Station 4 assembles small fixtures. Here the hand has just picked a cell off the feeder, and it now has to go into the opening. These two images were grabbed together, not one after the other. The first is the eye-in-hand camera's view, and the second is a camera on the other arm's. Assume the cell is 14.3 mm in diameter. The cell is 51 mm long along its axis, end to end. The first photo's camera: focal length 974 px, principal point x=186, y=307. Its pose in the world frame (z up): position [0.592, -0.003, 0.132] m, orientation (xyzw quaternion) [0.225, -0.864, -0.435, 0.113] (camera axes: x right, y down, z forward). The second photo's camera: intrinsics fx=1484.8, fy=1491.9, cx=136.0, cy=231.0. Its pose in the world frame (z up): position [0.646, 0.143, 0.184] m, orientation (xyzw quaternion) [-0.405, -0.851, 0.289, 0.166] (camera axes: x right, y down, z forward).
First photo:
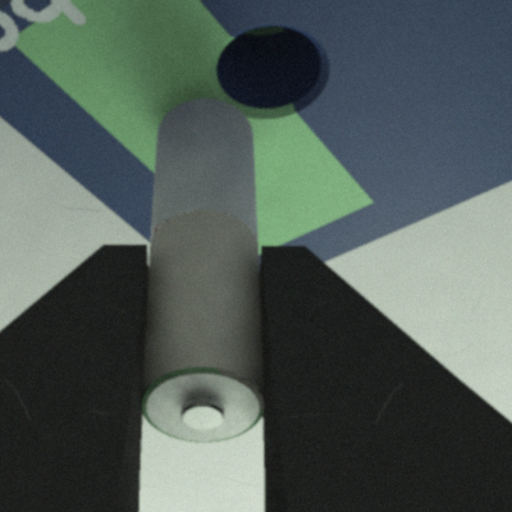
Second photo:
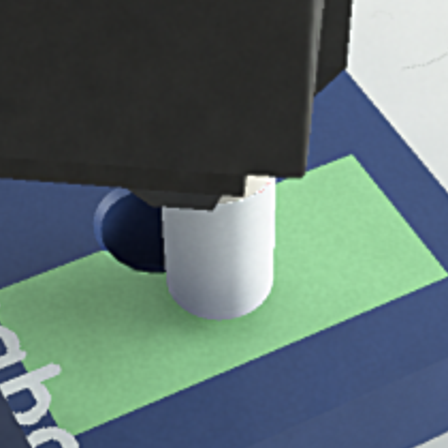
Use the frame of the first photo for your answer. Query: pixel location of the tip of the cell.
x=205, y=137
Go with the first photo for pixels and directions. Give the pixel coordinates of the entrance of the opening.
x=269, y=74
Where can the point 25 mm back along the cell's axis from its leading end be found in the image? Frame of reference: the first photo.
x=204, y=255
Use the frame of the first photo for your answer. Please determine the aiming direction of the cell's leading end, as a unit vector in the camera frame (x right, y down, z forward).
[0.02, -0.74, 0.67]
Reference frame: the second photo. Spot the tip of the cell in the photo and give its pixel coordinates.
x=219, y=278
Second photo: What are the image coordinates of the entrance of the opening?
x=154, y=225
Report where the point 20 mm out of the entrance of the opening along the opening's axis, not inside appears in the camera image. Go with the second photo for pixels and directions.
x=163, y=128
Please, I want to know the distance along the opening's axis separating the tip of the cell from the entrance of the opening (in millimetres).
2
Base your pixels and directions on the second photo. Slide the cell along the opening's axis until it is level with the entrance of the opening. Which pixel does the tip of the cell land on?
x=218, y=287
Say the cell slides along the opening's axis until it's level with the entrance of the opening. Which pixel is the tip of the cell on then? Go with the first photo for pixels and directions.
x=205, y=127
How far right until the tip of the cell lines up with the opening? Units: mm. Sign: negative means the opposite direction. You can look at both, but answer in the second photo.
-10
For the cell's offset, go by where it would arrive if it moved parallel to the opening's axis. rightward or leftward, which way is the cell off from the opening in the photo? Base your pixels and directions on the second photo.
rightward
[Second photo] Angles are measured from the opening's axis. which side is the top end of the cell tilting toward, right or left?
left
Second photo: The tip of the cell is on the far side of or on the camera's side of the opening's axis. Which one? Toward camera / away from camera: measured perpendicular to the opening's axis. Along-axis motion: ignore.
camera's side
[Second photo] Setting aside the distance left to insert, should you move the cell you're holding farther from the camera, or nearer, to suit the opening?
Farther
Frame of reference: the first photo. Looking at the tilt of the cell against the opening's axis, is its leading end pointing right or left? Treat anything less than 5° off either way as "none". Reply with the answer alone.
none
